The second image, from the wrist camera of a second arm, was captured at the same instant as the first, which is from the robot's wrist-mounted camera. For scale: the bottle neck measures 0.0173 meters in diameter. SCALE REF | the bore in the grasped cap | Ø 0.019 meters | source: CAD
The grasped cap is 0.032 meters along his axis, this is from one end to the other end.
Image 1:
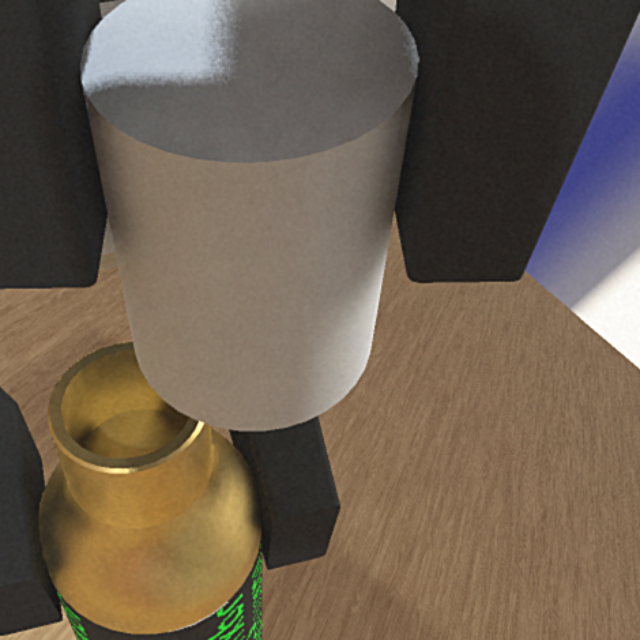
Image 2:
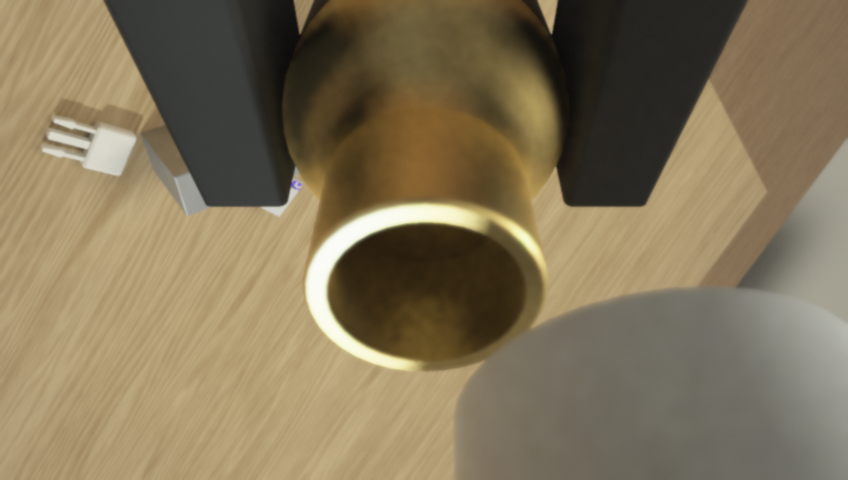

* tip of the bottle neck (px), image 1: (127, 401)
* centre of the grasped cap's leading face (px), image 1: (252, 330)
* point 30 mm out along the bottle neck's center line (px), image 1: (82, 181)
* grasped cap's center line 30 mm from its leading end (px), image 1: (248, 76)
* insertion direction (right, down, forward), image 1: [0.03, 0.67, 0.74]
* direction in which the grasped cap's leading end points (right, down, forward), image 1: [0.03, 0.64, 0.77]
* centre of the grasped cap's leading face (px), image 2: (649, 415)
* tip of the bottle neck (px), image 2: (425, 298)
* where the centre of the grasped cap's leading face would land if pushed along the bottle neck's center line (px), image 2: (615, 309)
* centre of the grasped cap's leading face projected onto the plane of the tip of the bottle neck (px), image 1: (252, 382)
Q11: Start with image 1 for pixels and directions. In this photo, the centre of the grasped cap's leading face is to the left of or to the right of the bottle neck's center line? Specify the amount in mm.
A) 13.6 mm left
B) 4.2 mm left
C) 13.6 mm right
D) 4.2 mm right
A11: C
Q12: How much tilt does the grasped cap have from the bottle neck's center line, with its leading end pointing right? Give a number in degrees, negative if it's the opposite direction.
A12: 0
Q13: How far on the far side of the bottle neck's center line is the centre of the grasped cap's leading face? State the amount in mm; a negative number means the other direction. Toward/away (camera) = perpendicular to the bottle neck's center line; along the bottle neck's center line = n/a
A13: +0.6
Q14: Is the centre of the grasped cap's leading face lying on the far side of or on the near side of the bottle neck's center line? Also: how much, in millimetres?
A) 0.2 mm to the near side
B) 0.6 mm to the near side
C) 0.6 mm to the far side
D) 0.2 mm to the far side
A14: C
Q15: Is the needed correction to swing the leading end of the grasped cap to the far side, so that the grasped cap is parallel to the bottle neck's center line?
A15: no
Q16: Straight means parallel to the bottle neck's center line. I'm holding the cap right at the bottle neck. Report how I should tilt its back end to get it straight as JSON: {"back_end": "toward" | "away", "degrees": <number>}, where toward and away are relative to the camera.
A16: {"back_end": "away", "degrees": 3}
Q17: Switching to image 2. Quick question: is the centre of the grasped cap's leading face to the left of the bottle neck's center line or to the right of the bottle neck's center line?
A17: right
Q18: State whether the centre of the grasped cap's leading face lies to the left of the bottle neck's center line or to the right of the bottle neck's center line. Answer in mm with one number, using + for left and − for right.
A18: -13.1
